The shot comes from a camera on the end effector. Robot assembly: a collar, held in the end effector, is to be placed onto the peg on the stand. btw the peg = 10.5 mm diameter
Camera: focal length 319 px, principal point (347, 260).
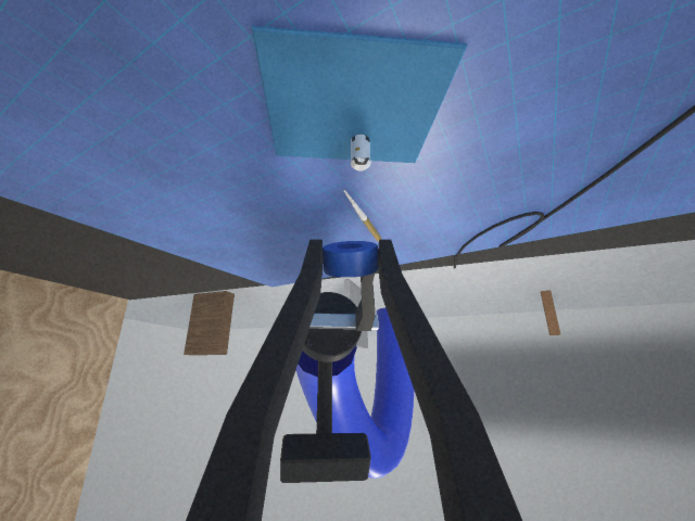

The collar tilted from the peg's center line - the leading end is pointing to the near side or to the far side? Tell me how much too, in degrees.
near side, 34 degrees

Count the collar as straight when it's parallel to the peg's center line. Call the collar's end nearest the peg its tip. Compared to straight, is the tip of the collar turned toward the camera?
Yes
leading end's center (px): (349, 246)
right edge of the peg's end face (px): (366, 167)
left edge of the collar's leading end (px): (322, 247)
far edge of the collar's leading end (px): (349, 240)
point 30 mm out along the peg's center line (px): (361, 218)
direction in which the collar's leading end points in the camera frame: [-0.05, -0.97, -0.24]
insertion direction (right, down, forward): [0.00, -0.94, 0.35]
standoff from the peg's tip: 44.8 mm
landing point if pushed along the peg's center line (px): (349, 167)
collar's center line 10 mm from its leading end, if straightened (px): (349, 265)
